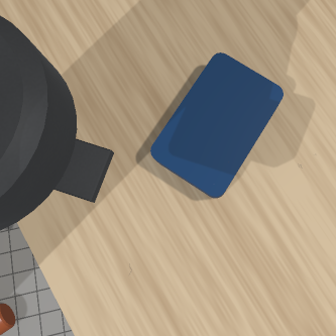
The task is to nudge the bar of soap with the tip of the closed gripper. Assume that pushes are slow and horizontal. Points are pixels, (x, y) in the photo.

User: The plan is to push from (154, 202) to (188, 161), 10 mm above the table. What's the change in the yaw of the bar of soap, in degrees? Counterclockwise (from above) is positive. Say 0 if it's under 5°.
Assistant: 0
